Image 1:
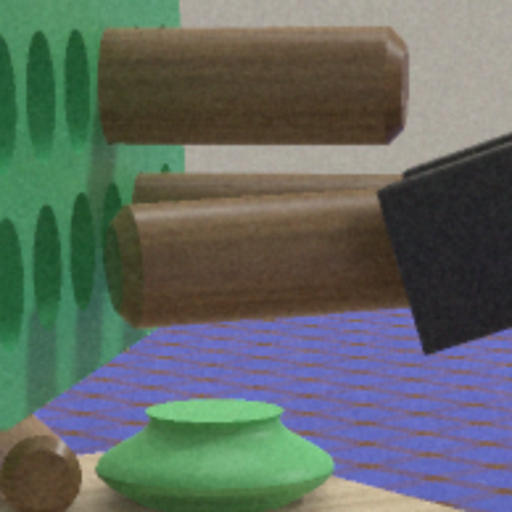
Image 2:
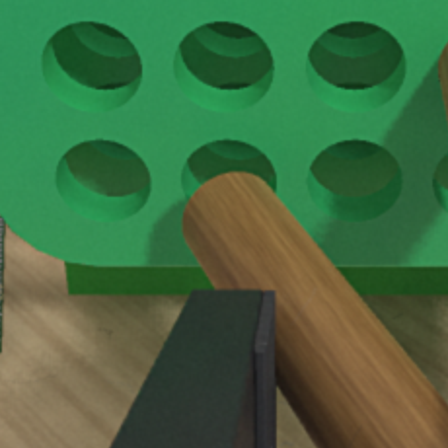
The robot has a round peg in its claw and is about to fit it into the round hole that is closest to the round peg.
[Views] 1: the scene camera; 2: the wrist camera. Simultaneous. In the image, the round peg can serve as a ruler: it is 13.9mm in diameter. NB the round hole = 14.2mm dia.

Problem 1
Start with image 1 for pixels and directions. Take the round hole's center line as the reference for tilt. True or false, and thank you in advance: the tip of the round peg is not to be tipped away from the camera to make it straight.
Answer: False

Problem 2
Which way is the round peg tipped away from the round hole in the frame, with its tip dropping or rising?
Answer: dropping
